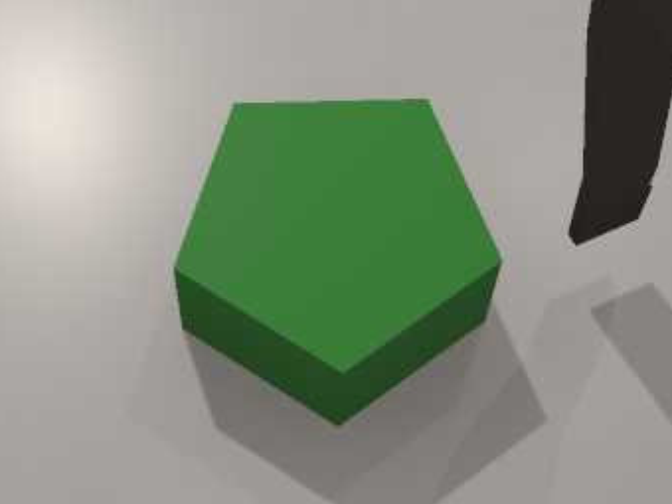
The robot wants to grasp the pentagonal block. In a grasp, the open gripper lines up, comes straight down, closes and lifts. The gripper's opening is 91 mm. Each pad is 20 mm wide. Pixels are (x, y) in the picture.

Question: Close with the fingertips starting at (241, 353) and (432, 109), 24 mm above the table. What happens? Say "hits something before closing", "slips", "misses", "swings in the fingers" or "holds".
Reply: holds
